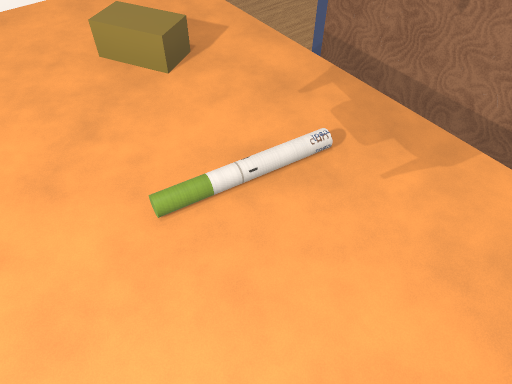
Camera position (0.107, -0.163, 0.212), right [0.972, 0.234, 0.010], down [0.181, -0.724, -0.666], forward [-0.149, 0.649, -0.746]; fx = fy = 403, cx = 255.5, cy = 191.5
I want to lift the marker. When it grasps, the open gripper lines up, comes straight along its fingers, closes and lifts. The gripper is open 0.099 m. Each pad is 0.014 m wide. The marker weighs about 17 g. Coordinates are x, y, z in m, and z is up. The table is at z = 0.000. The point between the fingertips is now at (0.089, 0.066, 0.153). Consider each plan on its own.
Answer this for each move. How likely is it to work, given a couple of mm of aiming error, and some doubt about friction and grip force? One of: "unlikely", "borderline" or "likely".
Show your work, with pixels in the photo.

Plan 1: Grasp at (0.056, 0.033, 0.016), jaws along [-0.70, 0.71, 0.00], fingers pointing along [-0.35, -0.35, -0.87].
Open fingertips: (215, 123) and (288, 208)
Their height above the table: 0.016 m
Way in: clear.
The fingers overlap it by 0.004 m from their tips.
They meet a corner or a slope.
That's too steep for friction to hold.
Answer: unlikely

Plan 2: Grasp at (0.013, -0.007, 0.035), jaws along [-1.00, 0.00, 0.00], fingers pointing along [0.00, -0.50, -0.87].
Open fingertips: (90, 158) and (241, 186)
Their height above the table: 0.035 m
Way in: clear.
Between the pads: nothing. They close 0.018 m short of it.
Answer: unlikely

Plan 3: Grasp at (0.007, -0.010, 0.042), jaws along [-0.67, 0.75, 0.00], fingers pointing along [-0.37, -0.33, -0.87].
Open fingertips: (127, 119) and (181, 223)
Their height above the table: 0.042 m
Way in: clear.
Between the pads: nothing. They close 0.045 m to the side of it.
Answer: unlikely
